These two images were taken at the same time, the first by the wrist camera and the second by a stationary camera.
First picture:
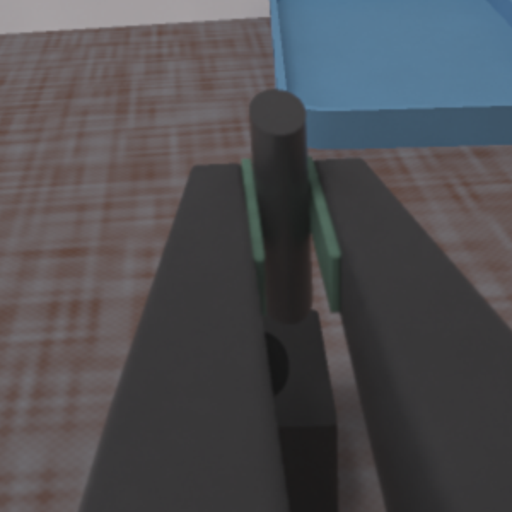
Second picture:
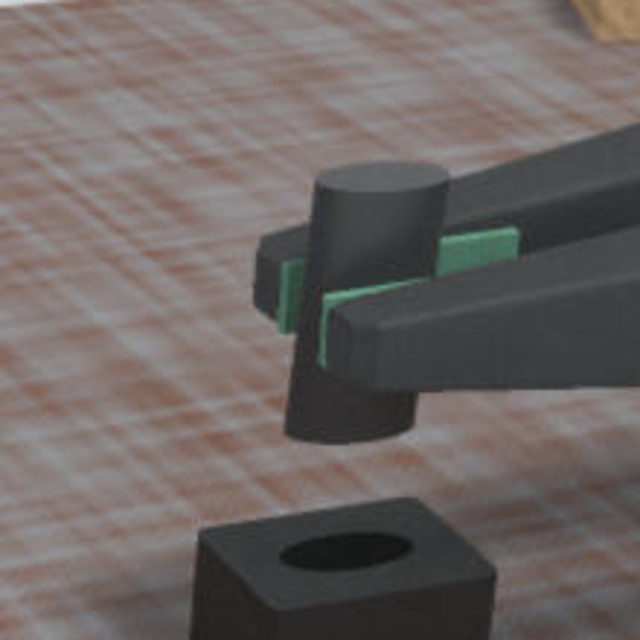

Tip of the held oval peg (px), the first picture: (285, 291)
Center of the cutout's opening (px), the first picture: (262, 363)
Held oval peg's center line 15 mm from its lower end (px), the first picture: (281, 199)
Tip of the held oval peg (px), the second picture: (349, 427)
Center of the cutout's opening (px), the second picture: (347, 551)
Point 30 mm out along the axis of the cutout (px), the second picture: (373, 293)
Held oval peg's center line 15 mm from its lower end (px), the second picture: (366, 297)
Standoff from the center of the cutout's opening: 12.8 mm
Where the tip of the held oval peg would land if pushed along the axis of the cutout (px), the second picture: (338, 534)
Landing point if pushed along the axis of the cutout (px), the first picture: (288, 366)

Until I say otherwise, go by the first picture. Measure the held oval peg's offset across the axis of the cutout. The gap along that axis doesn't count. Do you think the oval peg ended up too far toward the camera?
Yes

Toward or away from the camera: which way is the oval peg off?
Toward the camera

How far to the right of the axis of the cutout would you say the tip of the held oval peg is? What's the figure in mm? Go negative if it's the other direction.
3.8

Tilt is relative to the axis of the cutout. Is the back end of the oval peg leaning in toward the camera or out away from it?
toward

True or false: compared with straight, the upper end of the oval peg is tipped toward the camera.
True
